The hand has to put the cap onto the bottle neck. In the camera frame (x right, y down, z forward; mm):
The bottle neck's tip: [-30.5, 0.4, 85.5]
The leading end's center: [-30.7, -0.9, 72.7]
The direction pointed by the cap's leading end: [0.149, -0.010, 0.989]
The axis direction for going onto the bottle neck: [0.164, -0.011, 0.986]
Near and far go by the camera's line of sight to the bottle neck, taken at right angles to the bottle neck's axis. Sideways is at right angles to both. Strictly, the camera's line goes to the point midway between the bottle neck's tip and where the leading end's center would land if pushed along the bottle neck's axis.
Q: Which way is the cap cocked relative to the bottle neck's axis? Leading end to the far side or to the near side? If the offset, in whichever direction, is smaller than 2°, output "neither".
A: neither
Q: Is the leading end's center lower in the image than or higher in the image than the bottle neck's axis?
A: Higher
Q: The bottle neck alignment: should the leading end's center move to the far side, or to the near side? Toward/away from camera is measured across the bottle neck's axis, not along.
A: Far side
